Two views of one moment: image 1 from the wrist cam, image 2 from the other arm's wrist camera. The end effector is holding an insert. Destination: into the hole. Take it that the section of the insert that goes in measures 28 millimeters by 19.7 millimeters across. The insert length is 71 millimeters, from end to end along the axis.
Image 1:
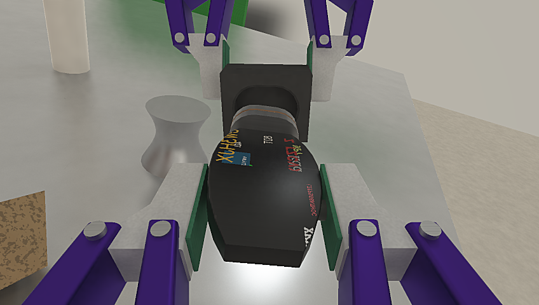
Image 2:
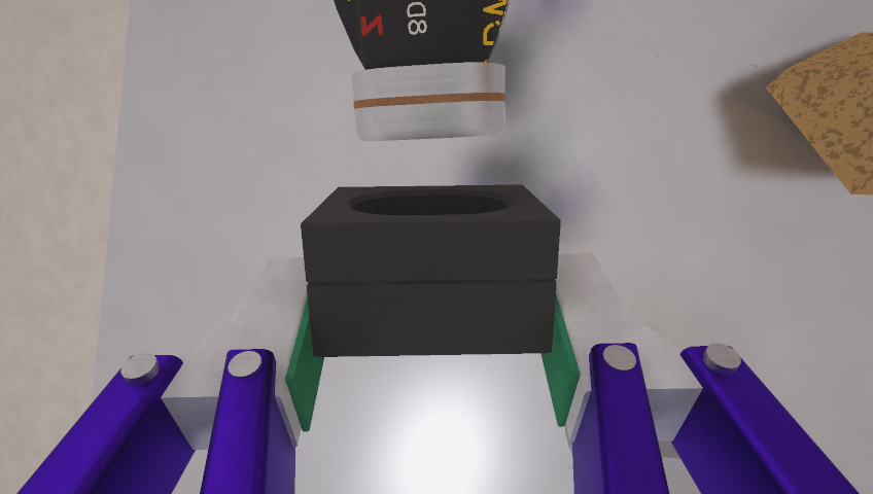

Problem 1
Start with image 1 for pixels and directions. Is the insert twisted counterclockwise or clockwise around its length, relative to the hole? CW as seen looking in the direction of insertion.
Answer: clockwise

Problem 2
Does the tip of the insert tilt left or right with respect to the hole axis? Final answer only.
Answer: left

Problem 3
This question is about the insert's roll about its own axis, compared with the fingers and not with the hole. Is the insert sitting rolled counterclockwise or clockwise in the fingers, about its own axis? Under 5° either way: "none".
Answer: clockwise

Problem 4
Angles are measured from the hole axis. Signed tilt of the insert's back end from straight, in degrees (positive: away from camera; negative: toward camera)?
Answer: +3°

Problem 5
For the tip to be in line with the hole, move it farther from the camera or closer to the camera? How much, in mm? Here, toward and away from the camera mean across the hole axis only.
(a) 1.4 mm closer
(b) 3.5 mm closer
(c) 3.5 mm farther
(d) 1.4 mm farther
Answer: b
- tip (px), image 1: [264, 126]
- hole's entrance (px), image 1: [265, 109]
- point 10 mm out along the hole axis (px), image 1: [264, 117]
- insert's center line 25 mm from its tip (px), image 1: [264, 155]
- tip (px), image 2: [431, 137]
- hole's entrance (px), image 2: [430, 200]
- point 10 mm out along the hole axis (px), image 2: [429, 147]
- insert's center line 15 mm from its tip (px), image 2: [426, 53]
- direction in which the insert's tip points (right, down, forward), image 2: [0.05, 0.97, 0.25]
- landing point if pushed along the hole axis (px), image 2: [431, 197]
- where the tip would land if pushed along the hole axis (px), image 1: [265, 116]

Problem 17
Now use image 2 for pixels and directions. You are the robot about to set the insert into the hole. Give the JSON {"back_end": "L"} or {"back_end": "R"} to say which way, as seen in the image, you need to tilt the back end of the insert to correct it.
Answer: {"back_end": "R"}

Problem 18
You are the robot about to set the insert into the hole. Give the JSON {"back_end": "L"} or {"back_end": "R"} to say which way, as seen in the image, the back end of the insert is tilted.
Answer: {"back_end": "L"}
